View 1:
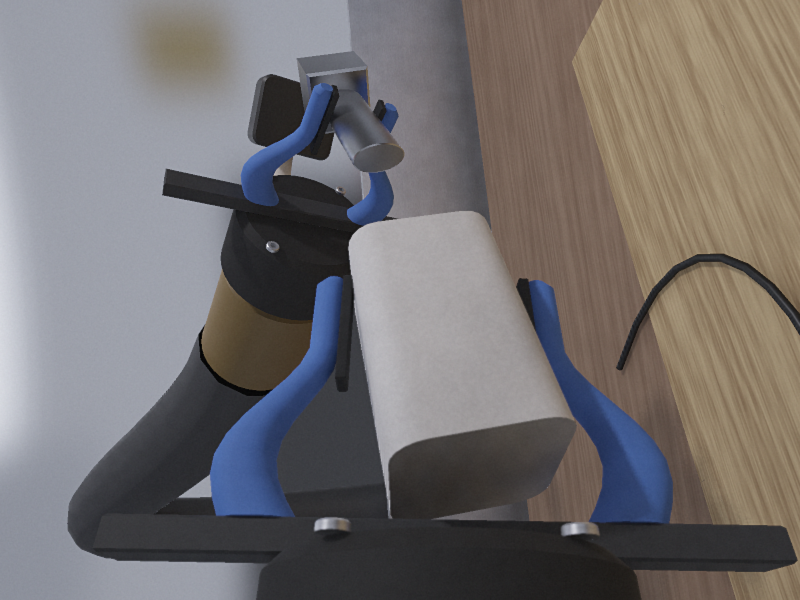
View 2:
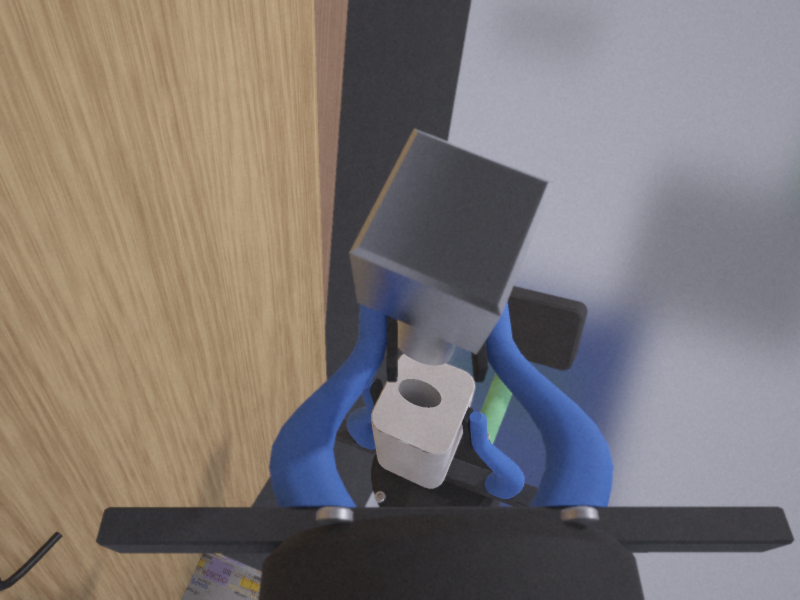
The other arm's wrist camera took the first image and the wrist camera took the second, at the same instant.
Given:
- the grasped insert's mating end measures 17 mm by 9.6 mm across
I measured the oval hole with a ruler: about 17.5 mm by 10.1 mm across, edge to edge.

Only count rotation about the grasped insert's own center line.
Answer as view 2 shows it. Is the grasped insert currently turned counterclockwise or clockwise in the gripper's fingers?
Clockwise
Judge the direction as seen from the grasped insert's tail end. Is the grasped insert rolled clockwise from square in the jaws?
Yes
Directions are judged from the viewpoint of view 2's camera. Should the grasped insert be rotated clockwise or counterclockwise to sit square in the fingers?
Counterclockwise
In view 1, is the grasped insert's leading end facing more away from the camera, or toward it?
Toward
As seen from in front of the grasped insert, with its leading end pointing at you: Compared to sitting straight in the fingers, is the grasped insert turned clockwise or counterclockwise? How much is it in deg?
24 deg counterclockwise
